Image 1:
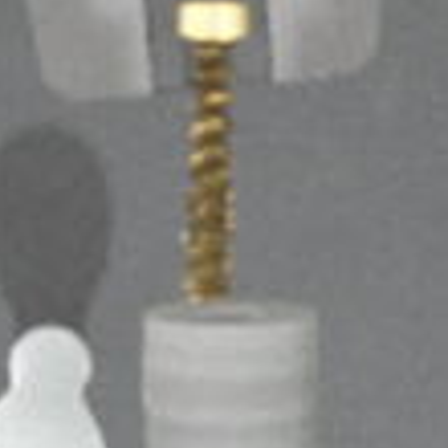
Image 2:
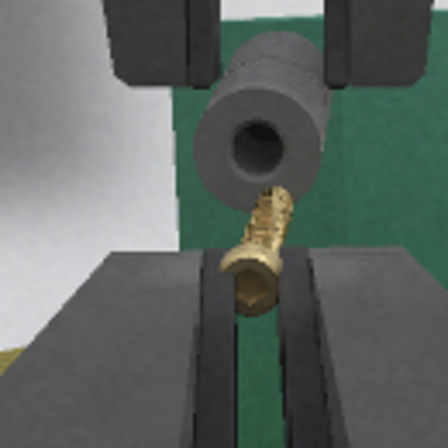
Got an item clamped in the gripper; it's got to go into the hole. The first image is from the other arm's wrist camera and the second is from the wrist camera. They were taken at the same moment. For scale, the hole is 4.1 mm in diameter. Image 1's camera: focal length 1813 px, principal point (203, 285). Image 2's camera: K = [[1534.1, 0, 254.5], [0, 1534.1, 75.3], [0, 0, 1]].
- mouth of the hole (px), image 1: (229, 312)
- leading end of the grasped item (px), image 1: (207, 298)
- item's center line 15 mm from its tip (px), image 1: (212, 54)
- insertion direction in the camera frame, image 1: [0.01, 0.99, 0.14]
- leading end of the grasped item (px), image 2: (275, 204)
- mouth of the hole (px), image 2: (257, 151)
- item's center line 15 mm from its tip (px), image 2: (254, 270)
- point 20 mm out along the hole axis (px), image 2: (232, 227)
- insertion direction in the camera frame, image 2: [0.08, -0.20, 0.98]
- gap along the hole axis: 0.2 mm
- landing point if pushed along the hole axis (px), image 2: (275, 203)
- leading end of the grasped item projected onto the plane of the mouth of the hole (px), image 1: (207, 301)

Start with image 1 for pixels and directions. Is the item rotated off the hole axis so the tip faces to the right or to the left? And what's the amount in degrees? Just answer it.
left, 2 degrees

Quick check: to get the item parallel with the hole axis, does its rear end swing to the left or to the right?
left

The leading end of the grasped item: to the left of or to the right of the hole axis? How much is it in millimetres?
left, 1.4 mm

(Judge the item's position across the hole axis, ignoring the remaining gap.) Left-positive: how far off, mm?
1.4 mm

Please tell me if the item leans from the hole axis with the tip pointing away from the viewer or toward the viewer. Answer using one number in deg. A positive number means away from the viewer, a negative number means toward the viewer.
-1

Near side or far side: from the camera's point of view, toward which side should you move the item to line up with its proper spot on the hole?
Near side

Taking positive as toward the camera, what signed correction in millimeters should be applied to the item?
+4.2 mm

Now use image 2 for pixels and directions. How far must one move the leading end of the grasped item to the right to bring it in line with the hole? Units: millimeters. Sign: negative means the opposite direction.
-2.5
